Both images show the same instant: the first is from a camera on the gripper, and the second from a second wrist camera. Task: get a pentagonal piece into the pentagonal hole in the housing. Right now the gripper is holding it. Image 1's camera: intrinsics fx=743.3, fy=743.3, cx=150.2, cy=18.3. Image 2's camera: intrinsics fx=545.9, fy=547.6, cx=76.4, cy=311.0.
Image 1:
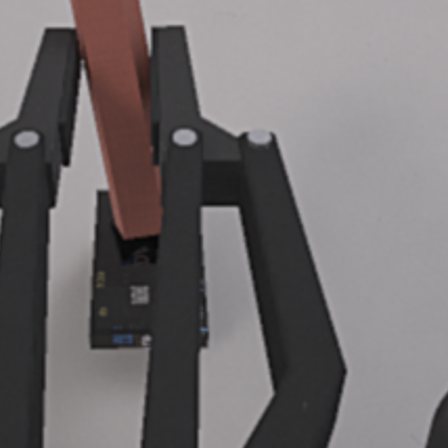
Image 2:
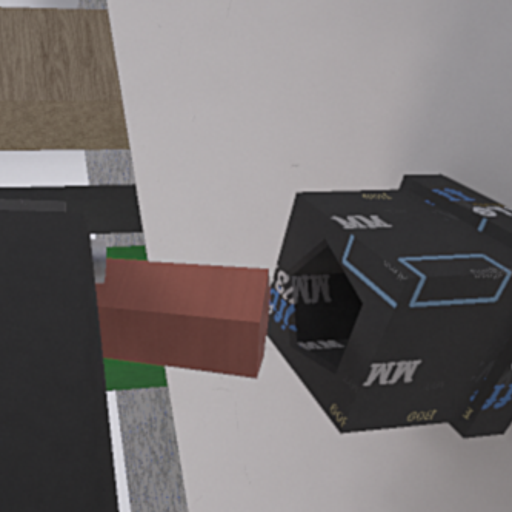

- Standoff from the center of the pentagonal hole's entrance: 12 mm
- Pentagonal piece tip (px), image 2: (264, 324)
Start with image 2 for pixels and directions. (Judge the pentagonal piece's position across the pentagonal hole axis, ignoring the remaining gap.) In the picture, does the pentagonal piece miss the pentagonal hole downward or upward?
It misses downward in the picture.
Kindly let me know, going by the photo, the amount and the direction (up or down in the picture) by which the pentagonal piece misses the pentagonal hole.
Down, 2 mm
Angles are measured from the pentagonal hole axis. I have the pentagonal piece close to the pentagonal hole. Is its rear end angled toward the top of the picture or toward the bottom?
Top
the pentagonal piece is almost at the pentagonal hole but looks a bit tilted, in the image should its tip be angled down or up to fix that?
its tip should be angled up.
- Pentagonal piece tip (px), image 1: (147, 222)
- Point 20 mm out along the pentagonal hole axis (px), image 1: (146, 190)
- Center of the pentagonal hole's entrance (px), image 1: (147, 234)
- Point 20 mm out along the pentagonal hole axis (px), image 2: (206, 314)
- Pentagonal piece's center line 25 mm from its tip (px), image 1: (129, 131)
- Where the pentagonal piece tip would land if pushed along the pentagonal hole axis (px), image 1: (147, 247)
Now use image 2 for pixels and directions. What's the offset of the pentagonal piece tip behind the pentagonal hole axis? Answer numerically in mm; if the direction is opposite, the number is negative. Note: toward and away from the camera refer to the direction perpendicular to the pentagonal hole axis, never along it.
-3
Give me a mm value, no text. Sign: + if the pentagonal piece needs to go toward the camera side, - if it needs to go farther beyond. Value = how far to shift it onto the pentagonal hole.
-3
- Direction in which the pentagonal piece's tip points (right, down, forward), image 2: [0.91, 0.10, -0.39]
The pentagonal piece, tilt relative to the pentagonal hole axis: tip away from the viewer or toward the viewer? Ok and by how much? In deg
32 degrees toward
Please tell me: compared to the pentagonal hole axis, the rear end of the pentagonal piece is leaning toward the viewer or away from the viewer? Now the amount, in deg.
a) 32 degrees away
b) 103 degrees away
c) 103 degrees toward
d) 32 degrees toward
a
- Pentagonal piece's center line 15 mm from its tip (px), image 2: (173, 315)
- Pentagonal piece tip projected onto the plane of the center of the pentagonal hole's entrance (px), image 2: (329, 319)
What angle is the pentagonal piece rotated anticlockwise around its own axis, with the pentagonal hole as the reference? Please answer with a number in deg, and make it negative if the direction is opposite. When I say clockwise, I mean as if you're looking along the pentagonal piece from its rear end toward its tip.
0
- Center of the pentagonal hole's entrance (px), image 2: (317, 307)
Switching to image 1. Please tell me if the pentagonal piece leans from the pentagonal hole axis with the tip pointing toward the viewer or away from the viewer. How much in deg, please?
32 degrees toward
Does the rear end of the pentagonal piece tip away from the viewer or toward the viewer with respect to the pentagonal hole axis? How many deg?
32 degrees away
